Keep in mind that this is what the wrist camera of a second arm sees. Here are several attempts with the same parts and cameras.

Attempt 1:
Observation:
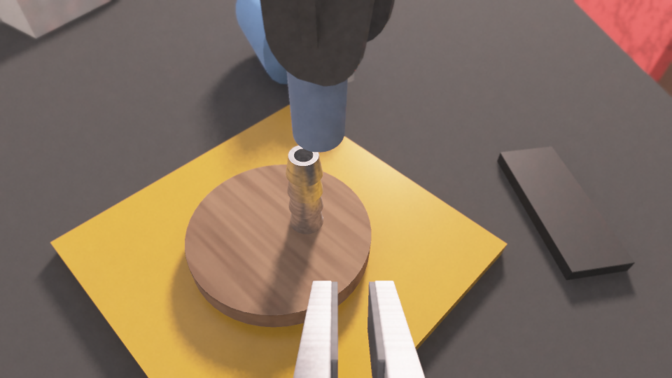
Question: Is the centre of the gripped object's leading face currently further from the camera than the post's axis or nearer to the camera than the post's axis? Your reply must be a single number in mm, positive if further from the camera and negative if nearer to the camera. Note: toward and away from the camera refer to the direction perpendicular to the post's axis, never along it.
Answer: -0.6
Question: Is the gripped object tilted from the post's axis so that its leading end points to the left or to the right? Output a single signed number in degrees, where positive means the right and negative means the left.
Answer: 0
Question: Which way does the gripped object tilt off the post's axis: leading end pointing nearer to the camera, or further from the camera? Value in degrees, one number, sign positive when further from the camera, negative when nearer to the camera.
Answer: +9
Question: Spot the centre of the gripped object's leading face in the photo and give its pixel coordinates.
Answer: [318, 132]
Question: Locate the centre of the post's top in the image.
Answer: [303, 155]
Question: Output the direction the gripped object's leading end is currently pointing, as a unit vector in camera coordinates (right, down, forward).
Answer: [-0.02, 0.54, 0.84]
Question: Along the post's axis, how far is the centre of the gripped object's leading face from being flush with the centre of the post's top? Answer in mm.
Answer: 8.5 mm

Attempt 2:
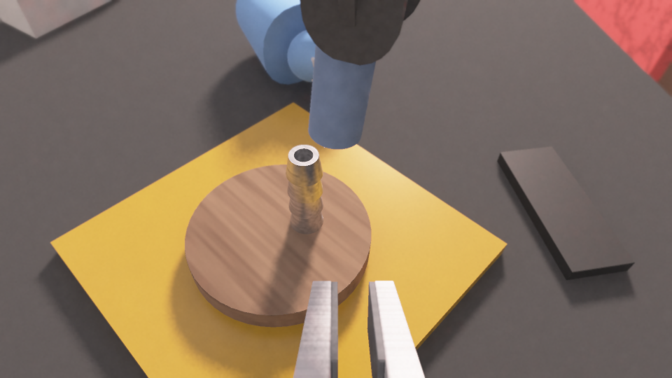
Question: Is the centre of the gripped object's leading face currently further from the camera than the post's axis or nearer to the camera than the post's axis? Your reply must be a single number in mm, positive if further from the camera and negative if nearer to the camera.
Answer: -3.1
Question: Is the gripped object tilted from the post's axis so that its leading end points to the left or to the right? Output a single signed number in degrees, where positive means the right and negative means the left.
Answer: -5
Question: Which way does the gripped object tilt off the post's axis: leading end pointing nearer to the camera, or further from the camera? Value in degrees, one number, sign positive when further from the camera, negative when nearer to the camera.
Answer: -2
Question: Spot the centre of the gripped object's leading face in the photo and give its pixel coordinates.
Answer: [334, 132]
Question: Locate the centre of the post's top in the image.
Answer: [303, 155]
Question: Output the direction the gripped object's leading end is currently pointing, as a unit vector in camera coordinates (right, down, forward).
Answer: [-0.11, 0.69, 0.71]
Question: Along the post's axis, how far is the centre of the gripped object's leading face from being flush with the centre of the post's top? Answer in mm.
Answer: 10.6 mm

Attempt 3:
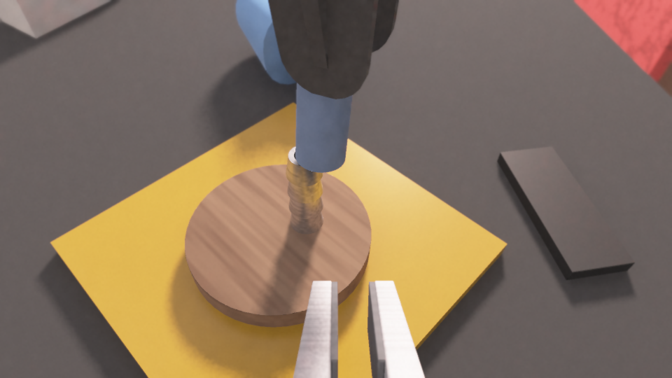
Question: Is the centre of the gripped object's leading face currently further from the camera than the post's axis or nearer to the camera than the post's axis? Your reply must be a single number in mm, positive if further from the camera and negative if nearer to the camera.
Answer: -1.9
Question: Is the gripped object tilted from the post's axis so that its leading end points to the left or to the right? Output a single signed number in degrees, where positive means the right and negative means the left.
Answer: -4
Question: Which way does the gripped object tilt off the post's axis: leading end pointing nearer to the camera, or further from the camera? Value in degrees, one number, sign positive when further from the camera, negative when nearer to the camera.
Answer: -6
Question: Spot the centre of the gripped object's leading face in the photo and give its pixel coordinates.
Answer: [320, 157]
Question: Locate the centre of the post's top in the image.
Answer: [303, 155]
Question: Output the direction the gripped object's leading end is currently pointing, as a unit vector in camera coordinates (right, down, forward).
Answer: [-0.07, 0.74, 0.67]
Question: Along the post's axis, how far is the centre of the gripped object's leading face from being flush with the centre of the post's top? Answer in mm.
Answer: 0.9 mm

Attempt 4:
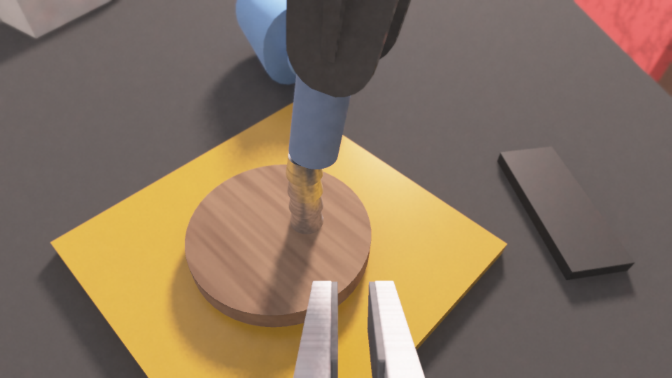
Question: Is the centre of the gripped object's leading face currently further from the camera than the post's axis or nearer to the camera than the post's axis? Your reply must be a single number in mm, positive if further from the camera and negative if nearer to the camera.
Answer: -0.5
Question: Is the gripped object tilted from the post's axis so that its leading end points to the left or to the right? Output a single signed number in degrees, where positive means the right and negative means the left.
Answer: -8
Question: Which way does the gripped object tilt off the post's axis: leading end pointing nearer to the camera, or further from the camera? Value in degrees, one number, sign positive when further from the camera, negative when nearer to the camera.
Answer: -1
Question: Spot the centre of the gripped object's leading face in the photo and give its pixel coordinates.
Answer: [313, 152]
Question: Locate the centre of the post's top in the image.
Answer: [303, 155]
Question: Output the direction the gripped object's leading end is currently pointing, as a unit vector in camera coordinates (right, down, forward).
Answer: [-0.15, 0.68, 0.72]
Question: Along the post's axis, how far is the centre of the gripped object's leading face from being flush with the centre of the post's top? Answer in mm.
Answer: 1.3 mm

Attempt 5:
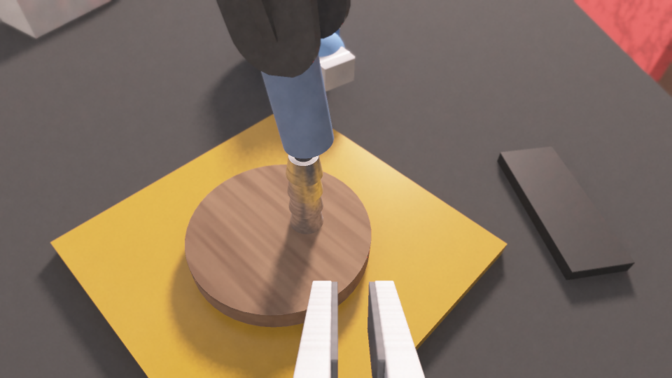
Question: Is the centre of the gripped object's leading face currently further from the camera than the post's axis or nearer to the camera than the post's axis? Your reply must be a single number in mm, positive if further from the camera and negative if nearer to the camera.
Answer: -1.2
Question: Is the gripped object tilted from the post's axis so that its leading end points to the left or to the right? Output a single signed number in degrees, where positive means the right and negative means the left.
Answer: +9
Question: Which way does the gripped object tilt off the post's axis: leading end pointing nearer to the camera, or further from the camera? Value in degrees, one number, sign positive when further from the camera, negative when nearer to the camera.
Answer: -3
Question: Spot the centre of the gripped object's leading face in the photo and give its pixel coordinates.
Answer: [308, 142]
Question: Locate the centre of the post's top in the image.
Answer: [303, 155]
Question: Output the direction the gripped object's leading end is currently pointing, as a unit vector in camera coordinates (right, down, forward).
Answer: [0.14, 0.69, 0.71]
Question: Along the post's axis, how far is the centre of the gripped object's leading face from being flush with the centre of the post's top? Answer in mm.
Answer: 5.8 mm

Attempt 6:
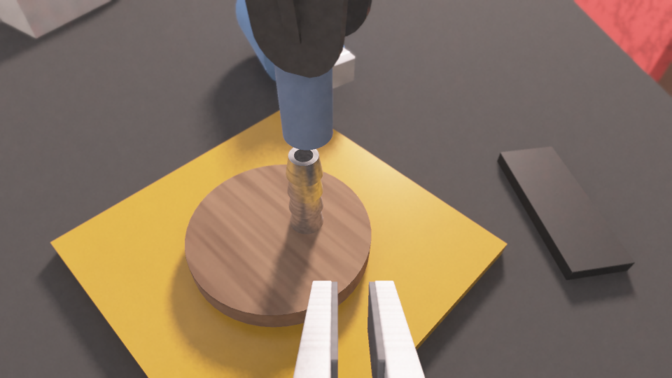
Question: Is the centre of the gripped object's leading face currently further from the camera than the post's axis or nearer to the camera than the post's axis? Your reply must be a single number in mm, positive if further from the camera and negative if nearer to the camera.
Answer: +2.8
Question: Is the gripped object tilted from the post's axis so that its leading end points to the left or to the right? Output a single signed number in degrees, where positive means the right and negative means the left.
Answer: +1
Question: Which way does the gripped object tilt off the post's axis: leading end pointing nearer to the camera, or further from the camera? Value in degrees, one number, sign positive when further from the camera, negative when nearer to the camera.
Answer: +2
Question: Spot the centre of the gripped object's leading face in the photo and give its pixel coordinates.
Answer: [308, 132]
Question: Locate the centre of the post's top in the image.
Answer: [303, 155]
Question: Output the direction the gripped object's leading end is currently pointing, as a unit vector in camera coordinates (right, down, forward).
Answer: [0.00, 0.63, 0.77]
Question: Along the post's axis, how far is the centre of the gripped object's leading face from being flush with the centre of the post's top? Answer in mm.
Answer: 5.5 mm

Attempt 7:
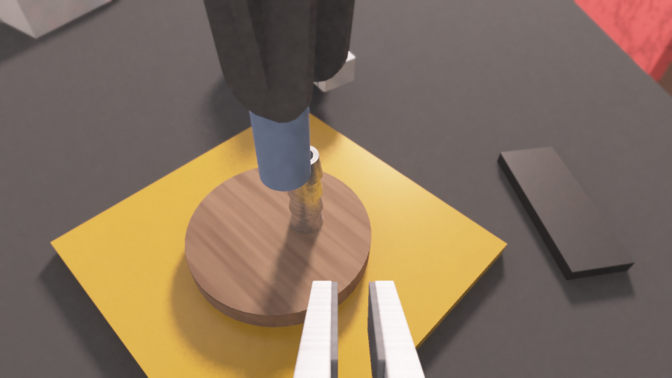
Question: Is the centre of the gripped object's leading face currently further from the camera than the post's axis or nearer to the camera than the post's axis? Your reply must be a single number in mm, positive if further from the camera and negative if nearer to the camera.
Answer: -6.4
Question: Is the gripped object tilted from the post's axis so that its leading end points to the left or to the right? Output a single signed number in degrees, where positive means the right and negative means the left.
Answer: 0
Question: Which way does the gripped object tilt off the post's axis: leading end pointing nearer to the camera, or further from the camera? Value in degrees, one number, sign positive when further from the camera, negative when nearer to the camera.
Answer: 0
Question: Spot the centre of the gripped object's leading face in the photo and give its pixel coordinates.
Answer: [285, 173]
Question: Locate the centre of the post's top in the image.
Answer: [303, 155]
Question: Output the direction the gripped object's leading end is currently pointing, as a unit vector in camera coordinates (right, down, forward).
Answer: [-0.02, 0.67, 0.74]
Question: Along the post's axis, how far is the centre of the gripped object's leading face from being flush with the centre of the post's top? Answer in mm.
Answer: 0.1 mm

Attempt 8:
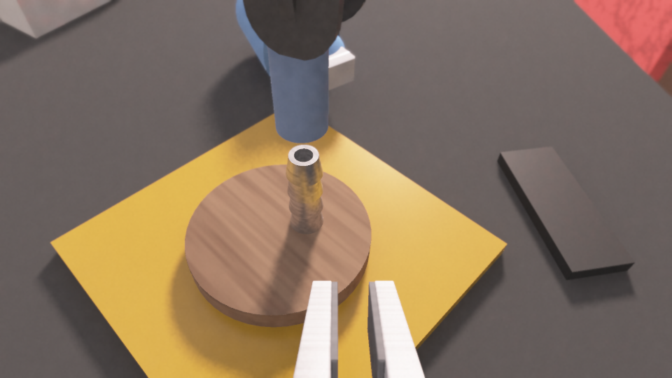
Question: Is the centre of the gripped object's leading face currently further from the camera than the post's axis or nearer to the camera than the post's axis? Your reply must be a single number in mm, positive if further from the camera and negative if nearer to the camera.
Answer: 0.0
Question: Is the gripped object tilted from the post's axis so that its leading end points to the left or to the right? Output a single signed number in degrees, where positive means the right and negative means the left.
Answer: 0
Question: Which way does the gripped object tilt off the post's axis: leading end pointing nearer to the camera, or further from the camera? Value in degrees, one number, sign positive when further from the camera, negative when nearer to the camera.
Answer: 0
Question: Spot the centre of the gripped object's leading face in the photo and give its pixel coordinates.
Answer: [302, 126]
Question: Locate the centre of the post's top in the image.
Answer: [303, 155]
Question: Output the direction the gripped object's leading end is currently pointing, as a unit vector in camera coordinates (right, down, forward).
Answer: [-0.02, 0.67, 0.74]
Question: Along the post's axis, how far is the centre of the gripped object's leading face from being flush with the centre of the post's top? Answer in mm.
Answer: 10.2 mm
